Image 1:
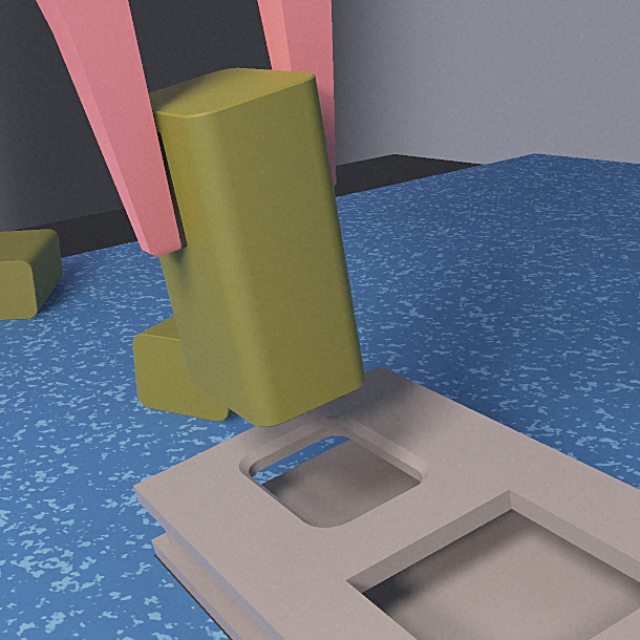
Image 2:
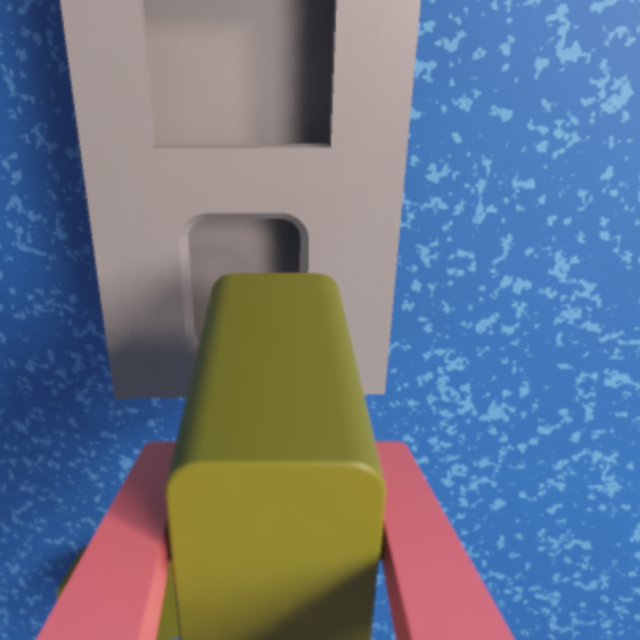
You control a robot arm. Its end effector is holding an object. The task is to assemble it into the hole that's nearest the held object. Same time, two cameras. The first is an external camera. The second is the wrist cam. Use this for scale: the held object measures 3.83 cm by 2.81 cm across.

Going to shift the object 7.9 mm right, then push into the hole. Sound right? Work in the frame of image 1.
Yes. It's already straight, so go ahead.

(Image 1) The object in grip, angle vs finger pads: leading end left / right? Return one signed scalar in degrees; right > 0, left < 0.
0
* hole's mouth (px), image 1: [329, 466]
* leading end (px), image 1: [274, 380]
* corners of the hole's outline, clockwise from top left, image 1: [239, 462], [334, 414], [431, 471], [324, 528]
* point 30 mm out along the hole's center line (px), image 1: [304, 355]
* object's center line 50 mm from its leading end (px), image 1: [228, 164]
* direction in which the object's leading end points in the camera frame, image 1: [0.23, 0.87, 0.44]
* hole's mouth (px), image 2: [245, 293]
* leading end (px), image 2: [275, 351]
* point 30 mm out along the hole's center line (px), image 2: [243, 347]
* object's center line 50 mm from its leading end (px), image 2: [275, 500]
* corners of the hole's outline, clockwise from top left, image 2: [185, 221], [301, 220], [299, 358], [194, 360]
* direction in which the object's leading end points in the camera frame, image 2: [0.00, -0.45, 0.89]
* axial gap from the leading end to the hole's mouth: 25.7 mm
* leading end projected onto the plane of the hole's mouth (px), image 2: [272, 305]
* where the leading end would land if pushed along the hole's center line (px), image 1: [297, 473]

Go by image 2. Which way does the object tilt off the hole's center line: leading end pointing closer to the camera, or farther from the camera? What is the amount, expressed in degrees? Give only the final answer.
0°

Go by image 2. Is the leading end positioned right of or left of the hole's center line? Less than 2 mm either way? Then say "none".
right

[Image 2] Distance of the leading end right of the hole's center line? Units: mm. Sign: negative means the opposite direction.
7.0
